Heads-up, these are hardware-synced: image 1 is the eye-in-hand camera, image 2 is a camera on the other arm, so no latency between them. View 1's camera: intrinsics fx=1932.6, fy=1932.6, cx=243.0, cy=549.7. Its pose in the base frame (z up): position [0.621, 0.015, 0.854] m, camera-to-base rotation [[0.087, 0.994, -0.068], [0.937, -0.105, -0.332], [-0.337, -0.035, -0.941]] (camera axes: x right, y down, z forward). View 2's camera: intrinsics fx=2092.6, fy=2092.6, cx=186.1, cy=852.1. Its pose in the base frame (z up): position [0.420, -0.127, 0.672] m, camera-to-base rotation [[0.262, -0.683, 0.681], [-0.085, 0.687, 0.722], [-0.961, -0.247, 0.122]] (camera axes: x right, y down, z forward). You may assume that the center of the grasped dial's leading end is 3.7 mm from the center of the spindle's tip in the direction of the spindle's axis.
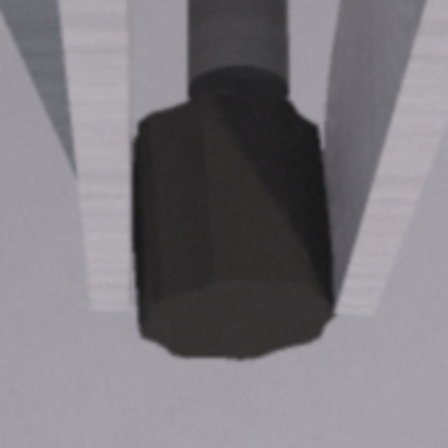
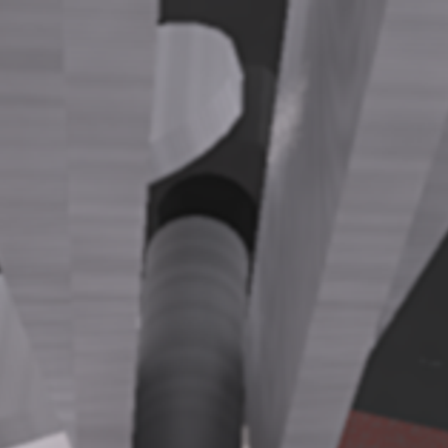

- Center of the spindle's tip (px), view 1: (238, 92)
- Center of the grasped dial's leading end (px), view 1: (222, 139)
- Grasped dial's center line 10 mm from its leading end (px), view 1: (232, 249)
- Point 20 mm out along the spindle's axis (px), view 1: (239, 315)
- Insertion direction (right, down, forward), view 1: [-0.01, -0.96, 0.28]
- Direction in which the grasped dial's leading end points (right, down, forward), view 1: [-0.08, -0.95, 0.29]
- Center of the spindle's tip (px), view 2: (196, 263)
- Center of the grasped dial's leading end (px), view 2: (207, 223)
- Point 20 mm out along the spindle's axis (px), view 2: (202, 146)
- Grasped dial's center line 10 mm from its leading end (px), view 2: (212, 173)
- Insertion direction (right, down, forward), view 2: [-0.03, 0.72, -0.69]
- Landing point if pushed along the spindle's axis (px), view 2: (206, 246)
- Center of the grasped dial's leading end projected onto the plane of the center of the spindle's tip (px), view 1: (222, 100)

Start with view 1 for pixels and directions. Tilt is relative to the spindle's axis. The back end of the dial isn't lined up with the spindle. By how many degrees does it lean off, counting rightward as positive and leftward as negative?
+4°

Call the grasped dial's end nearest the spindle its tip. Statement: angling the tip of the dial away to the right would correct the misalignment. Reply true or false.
true

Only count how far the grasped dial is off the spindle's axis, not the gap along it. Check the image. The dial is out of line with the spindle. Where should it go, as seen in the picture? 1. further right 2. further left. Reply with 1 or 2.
1

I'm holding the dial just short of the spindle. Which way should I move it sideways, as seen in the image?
Right.

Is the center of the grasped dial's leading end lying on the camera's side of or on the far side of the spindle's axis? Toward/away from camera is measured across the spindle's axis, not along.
Far side

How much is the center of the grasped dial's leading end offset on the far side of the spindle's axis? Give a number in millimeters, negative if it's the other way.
1.2

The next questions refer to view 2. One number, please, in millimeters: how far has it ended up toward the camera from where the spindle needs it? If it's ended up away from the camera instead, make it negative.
+1.7 mm

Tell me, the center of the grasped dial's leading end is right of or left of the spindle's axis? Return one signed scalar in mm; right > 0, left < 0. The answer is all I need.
0.8

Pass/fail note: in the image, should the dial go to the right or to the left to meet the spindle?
To the left
